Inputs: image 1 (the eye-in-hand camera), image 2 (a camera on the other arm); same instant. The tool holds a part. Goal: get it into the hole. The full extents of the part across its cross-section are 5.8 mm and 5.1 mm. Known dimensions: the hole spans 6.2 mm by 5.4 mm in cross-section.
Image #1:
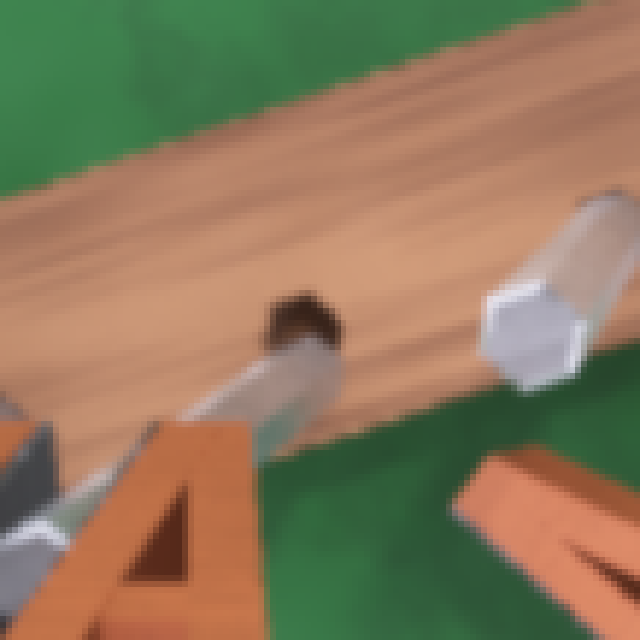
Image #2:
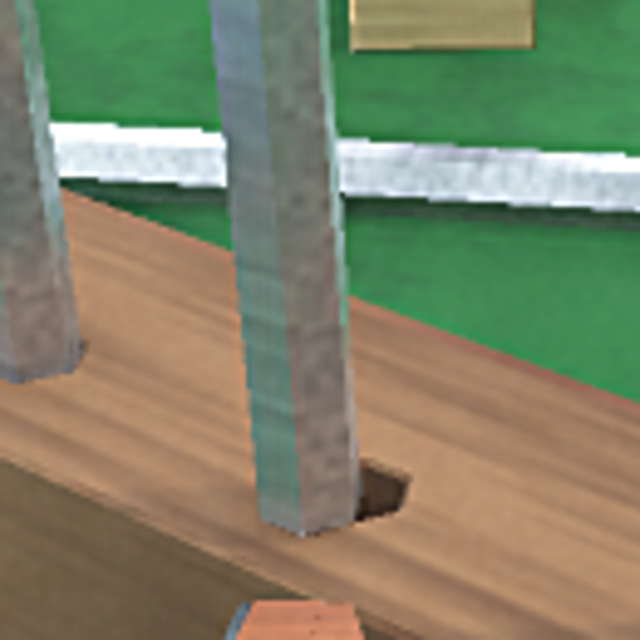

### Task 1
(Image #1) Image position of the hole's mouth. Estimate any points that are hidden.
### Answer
[302, 333]
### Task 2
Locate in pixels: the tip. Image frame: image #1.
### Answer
[310, 372]
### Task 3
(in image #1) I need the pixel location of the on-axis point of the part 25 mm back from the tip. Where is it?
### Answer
[228, 435]
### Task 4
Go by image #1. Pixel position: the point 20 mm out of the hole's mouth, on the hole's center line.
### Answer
[237, 377]
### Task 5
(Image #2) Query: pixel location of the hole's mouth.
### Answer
[354, 490]
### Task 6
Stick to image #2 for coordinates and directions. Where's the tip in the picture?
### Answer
[312, 510]
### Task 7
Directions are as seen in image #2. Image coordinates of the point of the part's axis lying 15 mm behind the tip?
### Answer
[291, 263]
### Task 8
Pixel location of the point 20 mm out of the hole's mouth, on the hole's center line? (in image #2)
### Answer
[329, 157]
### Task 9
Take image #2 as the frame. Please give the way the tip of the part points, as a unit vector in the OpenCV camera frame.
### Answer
[-0.02, 0.85, 0.52]
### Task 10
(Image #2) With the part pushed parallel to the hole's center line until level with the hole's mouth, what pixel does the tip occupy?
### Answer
[312, 513]
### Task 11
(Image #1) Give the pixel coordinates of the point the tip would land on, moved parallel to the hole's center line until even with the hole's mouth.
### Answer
[311, 371]
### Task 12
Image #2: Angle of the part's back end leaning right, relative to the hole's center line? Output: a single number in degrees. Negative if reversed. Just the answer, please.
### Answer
0
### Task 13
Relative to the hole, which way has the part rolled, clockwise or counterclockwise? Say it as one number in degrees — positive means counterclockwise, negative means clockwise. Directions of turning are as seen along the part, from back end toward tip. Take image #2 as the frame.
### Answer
5
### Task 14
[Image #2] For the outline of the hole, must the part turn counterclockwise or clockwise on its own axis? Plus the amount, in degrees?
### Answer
Clockwise, 5°
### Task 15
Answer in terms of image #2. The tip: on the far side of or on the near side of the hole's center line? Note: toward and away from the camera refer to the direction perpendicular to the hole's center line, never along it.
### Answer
Near side
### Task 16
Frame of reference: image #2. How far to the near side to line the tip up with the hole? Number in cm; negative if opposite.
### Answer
-0.19
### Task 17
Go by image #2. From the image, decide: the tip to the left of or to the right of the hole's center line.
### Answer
Left
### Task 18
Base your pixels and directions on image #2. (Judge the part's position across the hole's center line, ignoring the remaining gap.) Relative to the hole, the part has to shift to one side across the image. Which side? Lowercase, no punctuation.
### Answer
right
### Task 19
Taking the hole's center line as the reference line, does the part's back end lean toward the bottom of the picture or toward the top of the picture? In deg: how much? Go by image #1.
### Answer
0°
